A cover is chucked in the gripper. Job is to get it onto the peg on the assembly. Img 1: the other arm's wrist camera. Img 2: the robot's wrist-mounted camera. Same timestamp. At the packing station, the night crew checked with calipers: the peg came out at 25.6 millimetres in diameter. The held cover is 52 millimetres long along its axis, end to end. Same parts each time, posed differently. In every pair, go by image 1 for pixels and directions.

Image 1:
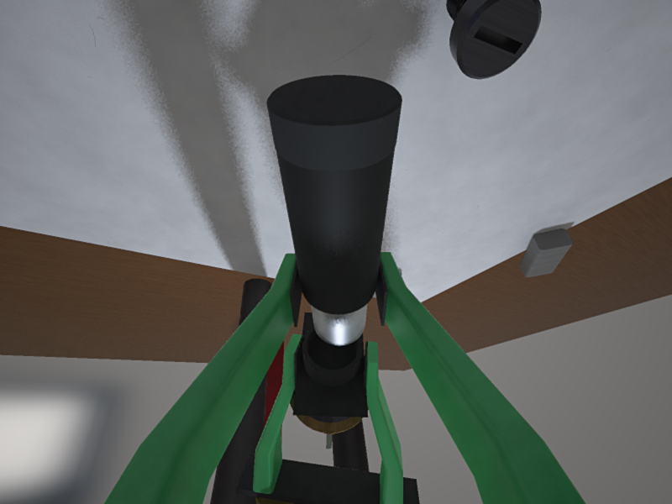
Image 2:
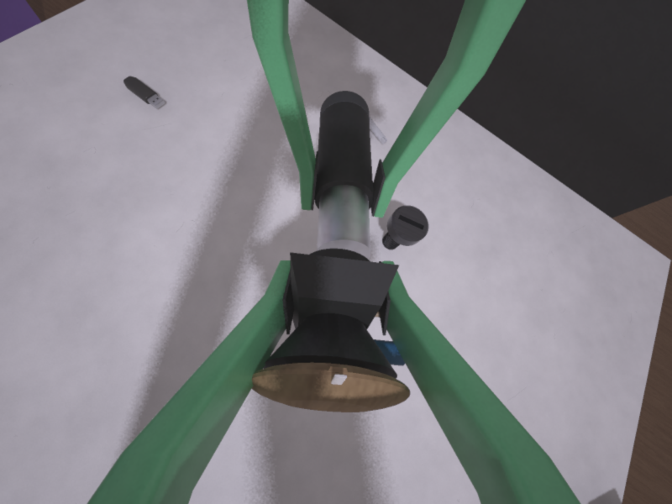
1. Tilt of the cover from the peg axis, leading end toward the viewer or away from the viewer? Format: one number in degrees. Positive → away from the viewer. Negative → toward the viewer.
5
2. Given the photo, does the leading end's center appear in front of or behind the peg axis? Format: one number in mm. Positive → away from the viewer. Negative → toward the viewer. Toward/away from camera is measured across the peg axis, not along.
-7
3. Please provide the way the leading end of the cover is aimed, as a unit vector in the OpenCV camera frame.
[0.04, -0.74, -0.67]

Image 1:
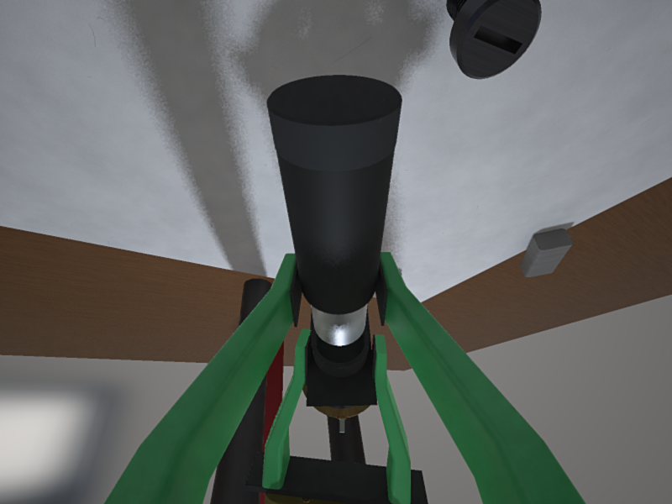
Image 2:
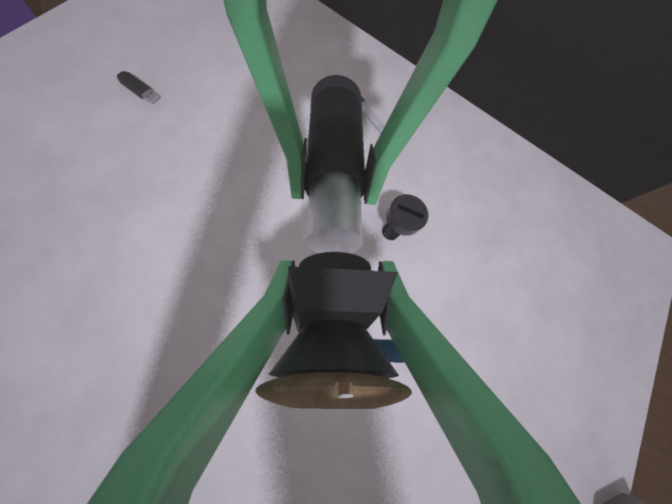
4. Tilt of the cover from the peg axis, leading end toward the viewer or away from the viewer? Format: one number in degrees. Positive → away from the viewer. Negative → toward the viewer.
0
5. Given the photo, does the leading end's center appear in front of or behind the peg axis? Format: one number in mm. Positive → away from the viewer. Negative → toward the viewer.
-2
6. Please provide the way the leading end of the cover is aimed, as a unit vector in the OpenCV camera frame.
[-0.02, -0.68, -0.73]

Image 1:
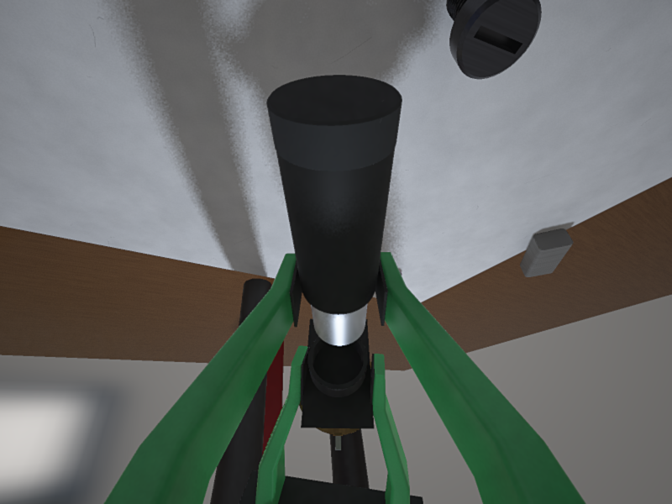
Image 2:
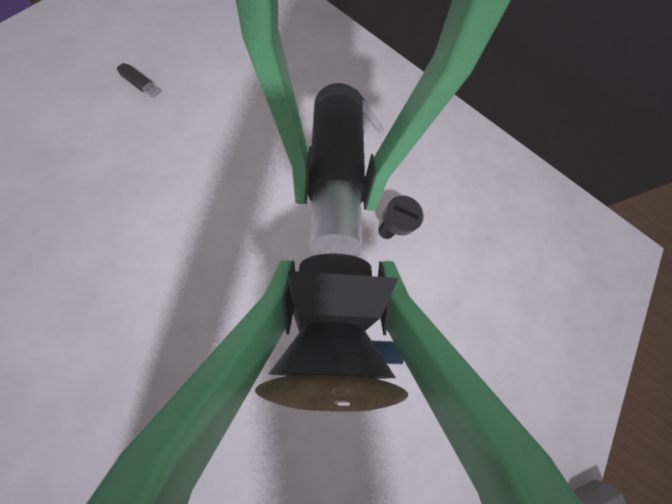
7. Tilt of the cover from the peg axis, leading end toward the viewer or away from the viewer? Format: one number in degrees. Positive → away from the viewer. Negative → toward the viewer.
-2
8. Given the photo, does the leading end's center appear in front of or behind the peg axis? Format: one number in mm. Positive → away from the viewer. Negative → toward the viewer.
-11
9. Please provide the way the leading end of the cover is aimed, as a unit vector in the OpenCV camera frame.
[-0.01, -0.66, -0.75]

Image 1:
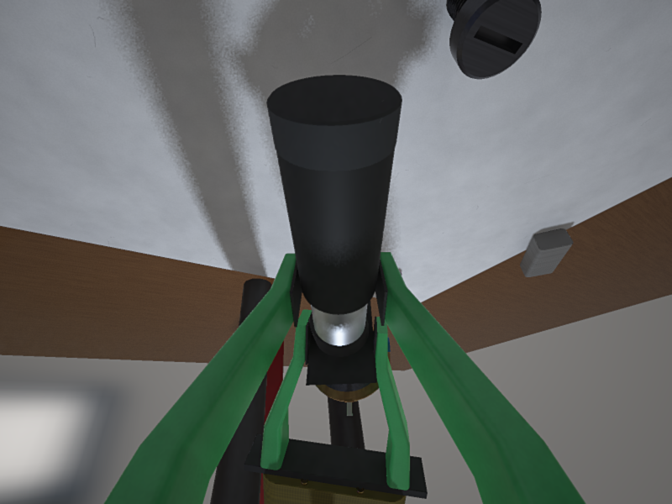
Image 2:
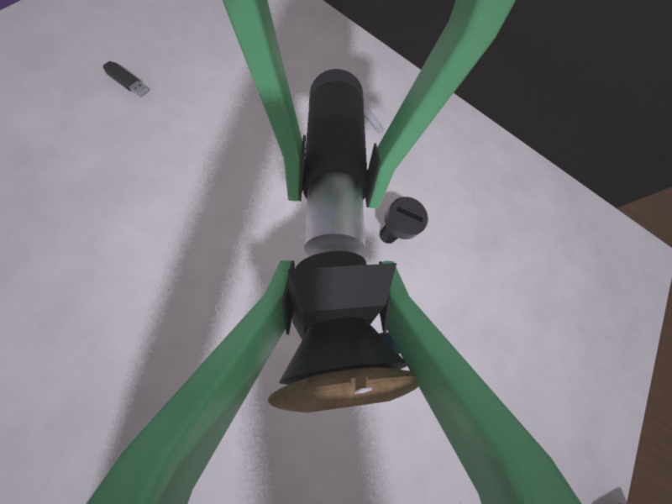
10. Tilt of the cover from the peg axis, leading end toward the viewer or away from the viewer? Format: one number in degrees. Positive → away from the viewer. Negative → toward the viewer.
2
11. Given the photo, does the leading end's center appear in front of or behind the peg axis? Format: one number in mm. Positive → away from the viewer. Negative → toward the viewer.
6
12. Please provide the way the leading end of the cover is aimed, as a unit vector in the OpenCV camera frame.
[-0.15, -0.70, -0.70]

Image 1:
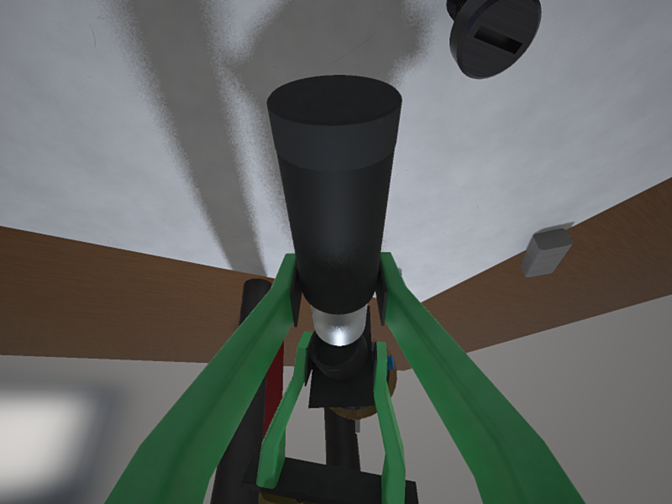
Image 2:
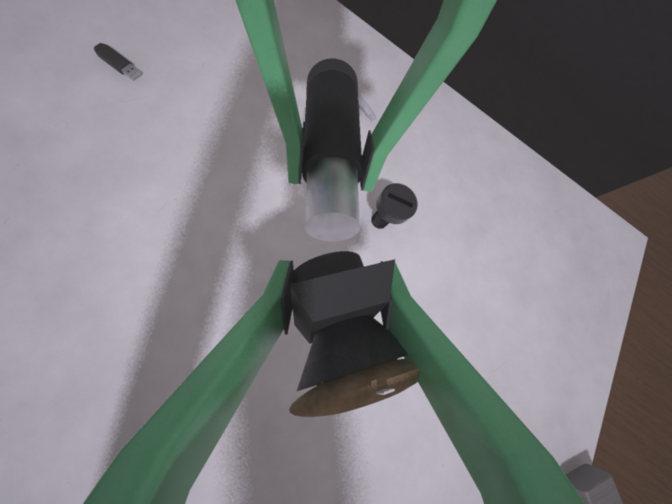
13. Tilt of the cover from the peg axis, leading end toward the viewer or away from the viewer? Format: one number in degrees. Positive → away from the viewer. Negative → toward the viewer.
1
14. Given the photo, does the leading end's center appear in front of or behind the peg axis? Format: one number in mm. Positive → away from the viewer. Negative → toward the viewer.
-1
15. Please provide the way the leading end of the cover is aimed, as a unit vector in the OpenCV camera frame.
[-0.30, -0.67, -0.68]
